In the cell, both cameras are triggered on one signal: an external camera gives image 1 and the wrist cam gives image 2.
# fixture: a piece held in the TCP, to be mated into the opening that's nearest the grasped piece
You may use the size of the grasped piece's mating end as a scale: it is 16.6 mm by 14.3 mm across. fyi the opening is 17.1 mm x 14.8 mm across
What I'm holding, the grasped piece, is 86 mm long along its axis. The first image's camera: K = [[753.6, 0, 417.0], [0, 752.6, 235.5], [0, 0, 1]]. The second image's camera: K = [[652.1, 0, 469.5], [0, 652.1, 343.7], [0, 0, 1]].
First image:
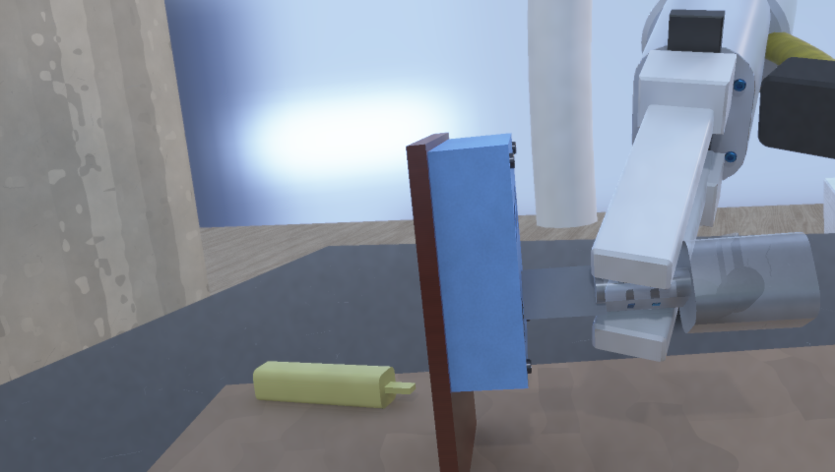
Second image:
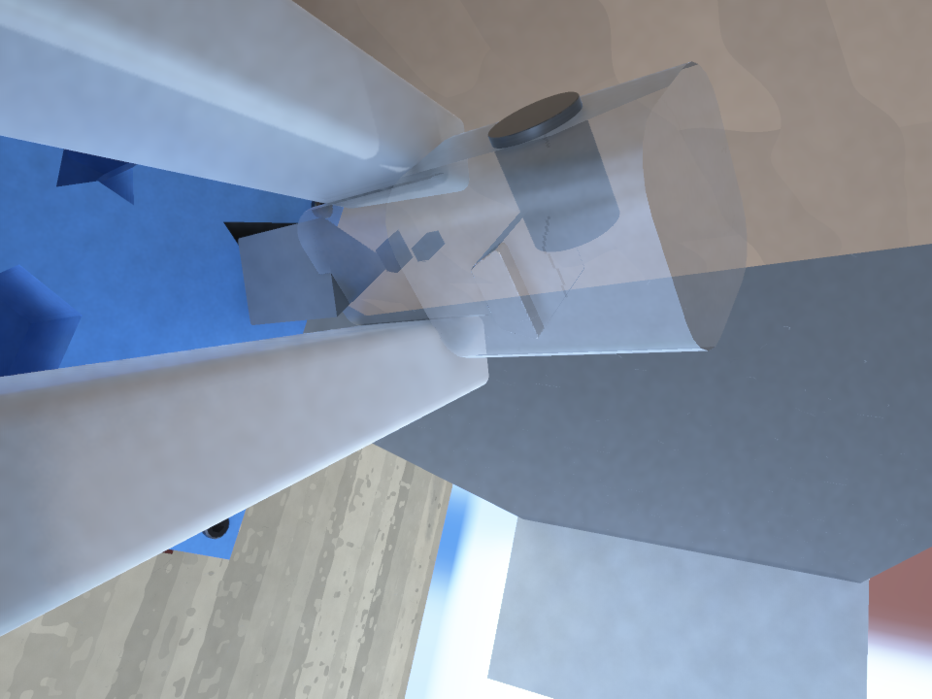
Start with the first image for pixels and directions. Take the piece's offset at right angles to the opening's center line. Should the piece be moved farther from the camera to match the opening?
Yes
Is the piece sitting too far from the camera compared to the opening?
No
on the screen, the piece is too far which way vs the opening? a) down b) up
b
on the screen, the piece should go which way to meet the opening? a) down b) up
a
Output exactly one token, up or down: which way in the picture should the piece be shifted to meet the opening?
down
